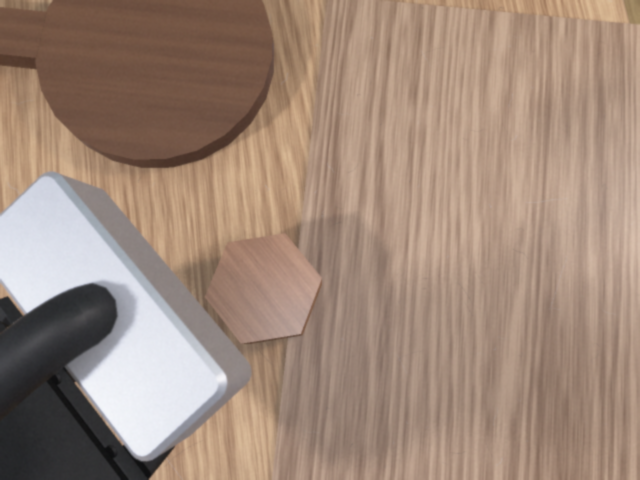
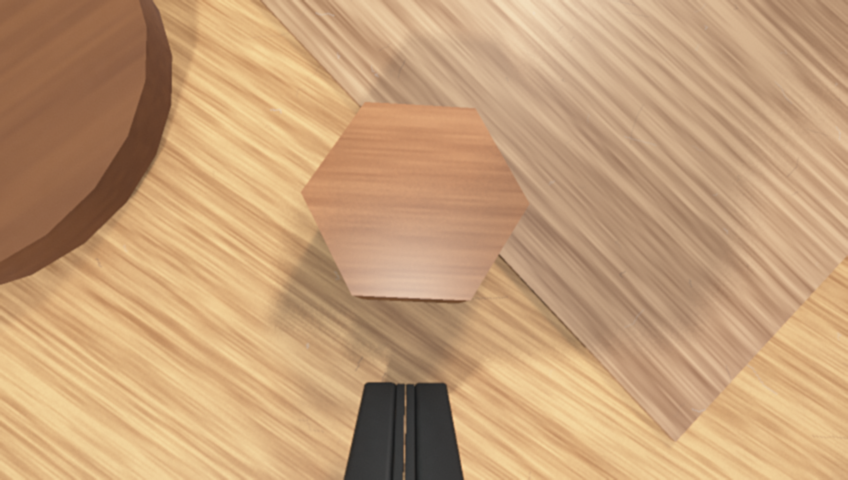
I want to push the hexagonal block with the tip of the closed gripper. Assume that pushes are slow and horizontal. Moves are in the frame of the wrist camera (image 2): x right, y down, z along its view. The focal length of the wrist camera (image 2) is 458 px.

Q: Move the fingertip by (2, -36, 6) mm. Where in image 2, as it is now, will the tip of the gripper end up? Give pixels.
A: (413, 264)

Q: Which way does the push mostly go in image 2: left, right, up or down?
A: up

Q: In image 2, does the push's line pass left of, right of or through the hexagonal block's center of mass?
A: Through it

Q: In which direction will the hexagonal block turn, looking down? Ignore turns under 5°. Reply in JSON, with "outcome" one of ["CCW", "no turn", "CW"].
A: {"outcome": "no turn"}
